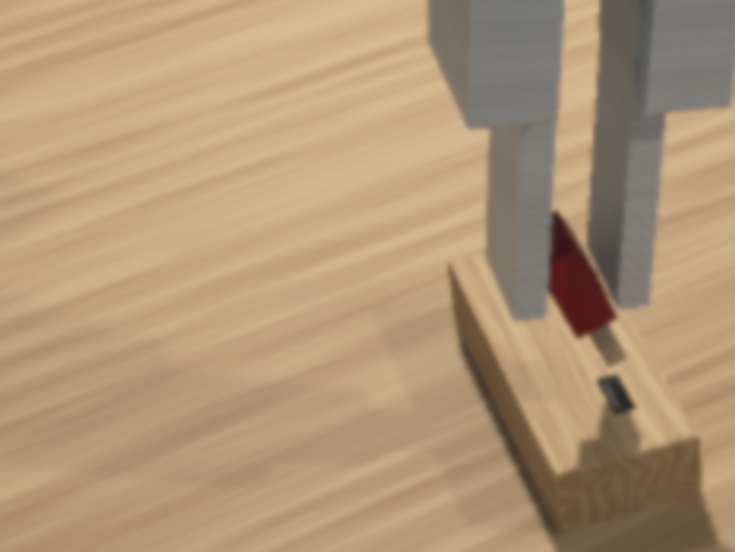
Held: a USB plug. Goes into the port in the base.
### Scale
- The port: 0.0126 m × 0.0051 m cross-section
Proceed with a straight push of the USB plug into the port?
Not yet. Swing the USB plug's top 19 deg right and 7 deg farther from the camera, pivoting on its tip. Turn it 3 deg counterclockwise, as seen from its top. Move the USB plug 0.7 mm right and 2.7 mm closer to the camera. Then guide it straight in.
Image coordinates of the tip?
[609, 346]
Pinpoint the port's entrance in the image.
[615, 393]
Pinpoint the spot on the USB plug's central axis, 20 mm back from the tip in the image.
[572, 281]
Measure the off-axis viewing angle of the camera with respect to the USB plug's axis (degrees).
47
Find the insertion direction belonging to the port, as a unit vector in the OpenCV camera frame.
[-0.01, 0.76, 0.65]
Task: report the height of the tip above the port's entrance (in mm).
10.6
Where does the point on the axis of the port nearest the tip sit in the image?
[613, 354]
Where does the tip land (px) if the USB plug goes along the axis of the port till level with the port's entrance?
[612, 385]
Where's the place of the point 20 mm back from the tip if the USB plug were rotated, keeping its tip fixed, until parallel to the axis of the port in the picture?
[604, 267]
